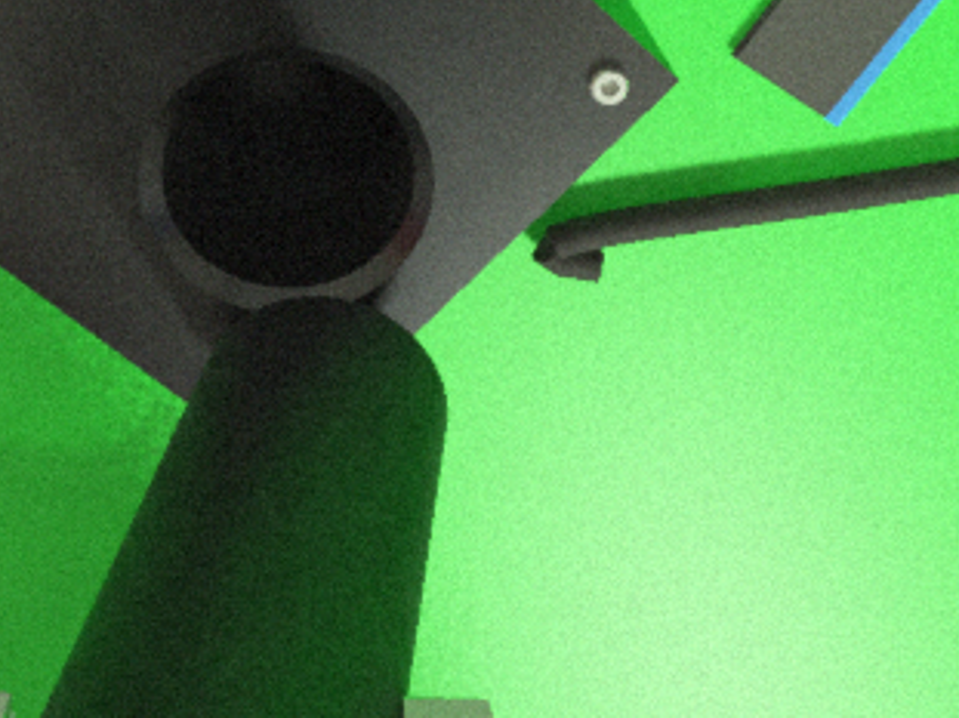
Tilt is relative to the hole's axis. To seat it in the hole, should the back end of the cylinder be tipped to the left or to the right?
right

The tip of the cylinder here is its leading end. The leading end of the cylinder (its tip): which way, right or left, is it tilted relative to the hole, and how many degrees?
Right, 8°

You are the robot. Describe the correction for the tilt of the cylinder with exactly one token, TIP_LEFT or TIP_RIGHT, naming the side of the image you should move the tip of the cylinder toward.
TIP_LEFT

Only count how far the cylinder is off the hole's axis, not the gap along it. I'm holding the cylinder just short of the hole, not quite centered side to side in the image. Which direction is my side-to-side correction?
Leftward.

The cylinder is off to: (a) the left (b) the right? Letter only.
b

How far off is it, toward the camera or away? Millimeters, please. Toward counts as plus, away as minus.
-20.1 mm

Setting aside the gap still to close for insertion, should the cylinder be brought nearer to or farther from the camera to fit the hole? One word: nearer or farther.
nearer

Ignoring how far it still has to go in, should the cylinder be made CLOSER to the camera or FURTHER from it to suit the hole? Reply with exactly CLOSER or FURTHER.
CLOSER
